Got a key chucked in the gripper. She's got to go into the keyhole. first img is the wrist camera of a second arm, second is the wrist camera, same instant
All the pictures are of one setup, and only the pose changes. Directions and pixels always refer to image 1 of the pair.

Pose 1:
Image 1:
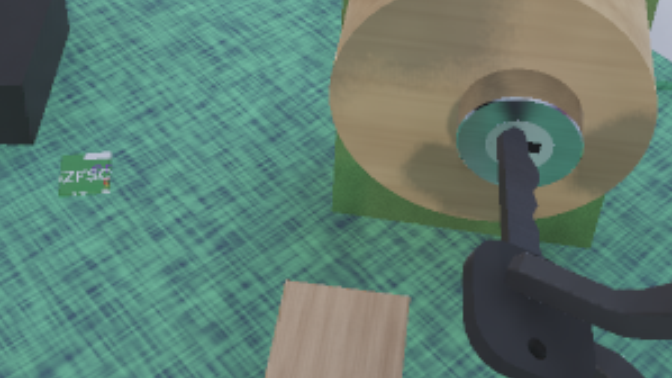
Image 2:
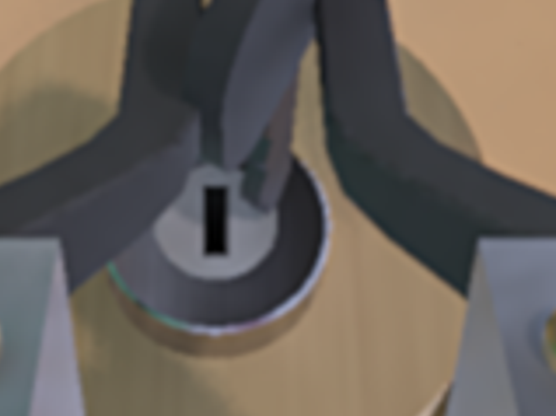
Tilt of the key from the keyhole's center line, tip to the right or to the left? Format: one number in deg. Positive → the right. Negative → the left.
-4
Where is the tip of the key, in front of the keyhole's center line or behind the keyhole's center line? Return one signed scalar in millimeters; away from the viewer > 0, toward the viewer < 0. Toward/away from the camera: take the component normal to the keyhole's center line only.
-5.8
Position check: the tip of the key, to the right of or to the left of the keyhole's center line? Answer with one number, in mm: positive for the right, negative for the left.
-0.8
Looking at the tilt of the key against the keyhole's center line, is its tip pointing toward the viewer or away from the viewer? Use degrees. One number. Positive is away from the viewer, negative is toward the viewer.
-2
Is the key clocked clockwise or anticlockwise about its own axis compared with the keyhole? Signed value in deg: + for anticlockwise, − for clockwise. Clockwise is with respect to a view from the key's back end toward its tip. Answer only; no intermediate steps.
-27
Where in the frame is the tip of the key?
(515, 132)
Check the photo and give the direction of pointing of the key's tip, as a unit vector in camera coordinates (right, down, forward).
[0.07, -0.62, 0.78]
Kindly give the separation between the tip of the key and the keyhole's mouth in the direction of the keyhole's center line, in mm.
2.0 mm

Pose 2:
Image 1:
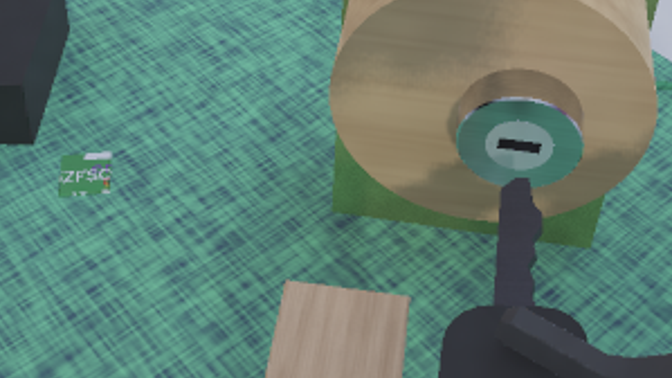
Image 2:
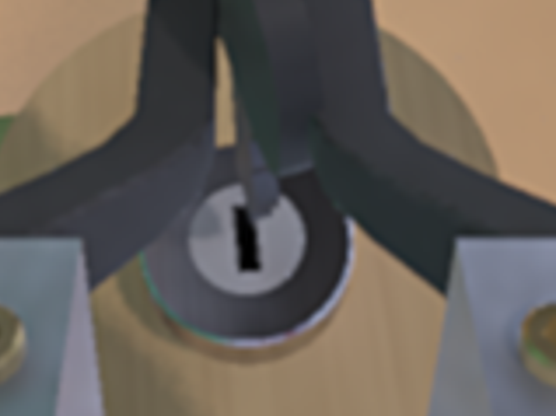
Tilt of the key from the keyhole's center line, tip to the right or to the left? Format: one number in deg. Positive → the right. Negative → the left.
1
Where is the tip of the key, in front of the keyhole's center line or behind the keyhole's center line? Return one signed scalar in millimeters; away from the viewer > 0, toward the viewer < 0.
-1.3
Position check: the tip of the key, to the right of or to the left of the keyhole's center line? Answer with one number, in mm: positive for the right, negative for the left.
1.0
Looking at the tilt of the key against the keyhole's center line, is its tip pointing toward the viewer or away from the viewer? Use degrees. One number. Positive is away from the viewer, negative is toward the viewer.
-1
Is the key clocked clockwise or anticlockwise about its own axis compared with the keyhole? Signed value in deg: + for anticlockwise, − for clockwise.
12
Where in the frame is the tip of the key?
(522, 181)
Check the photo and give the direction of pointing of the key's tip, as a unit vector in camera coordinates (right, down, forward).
[0.16, -0.60, 0.78]
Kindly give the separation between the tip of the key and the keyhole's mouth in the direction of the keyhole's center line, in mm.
11.7 mm

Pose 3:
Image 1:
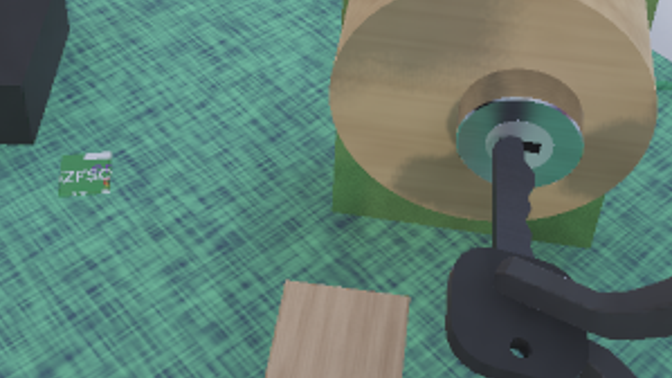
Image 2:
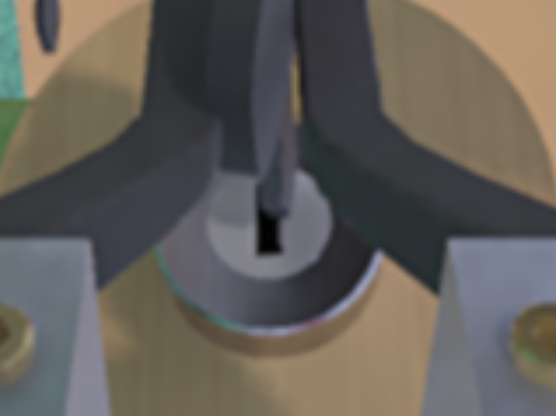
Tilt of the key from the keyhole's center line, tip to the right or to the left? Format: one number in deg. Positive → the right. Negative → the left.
-2
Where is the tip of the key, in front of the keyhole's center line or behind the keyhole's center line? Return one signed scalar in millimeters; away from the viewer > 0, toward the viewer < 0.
-1.6
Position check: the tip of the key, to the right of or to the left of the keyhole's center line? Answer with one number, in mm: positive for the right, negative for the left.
-1.3
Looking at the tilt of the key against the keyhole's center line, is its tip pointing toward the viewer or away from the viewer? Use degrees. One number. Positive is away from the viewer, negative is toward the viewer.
0
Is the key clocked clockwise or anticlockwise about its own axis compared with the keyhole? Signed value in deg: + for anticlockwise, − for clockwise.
-11
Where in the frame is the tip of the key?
(513, 140)
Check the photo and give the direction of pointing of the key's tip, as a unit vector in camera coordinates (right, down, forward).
[0.10, -0.60, 0.79]
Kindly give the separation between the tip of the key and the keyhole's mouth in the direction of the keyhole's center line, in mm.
0.2 mm

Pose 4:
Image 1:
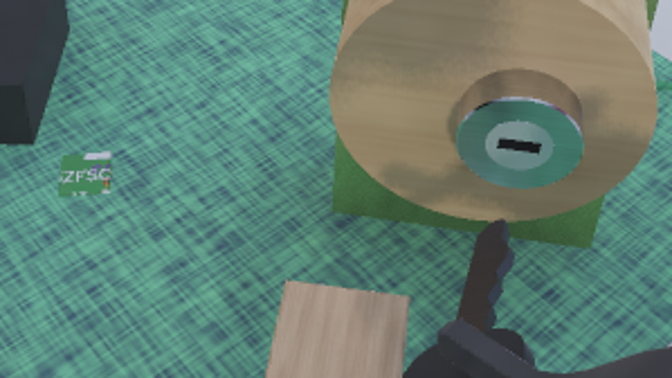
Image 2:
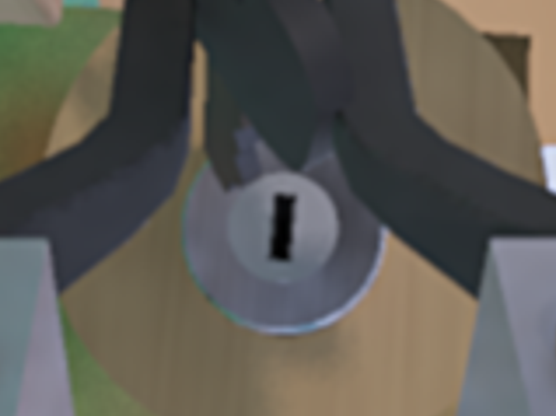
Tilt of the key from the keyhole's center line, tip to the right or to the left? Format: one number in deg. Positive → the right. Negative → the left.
7
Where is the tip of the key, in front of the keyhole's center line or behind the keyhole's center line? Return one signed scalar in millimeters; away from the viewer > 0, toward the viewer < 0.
5.5
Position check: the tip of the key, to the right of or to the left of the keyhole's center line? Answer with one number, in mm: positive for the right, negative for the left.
-3.1
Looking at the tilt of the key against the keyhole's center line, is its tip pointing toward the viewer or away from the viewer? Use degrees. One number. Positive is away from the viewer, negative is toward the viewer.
7
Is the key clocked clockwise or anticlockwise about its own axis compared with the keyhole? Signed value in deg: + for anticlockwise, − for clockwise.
37
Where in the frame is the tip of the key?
(501, 224)
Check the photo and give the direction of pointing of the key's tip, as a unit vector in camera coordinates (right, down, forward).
[0.27, -0.48, 0.83]
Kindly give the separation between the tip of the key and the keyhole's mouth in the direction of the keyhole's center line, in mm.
17.5 mm
